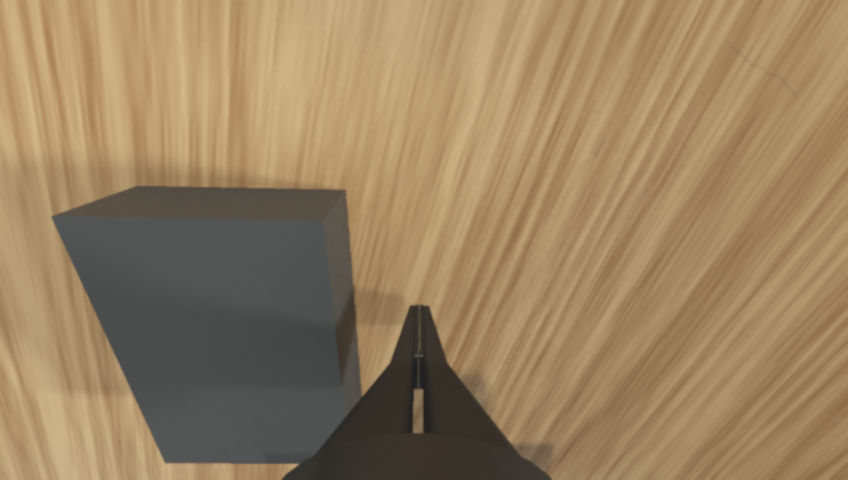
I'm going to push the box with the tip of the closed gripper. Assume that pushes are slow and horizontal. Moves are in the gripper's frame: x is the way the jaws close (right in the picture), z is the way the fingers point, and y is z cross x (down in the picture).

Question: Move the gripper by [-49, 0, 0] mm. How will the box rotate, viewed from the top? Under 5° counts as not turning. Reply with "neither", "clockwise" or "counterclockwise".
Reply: neither
